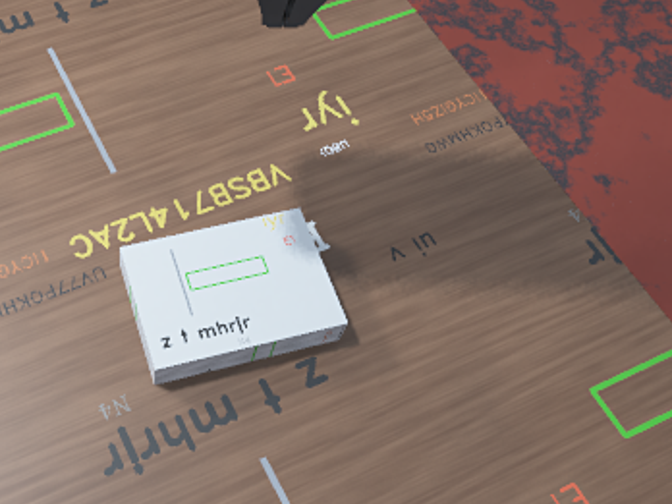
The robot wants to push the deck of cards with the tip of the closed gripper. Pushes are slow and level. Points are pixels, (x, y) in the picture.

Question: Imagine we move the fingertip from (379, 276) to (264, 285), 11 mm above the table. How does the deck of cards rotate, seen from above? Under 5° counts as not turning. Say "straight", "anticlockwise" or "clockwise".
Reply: straight
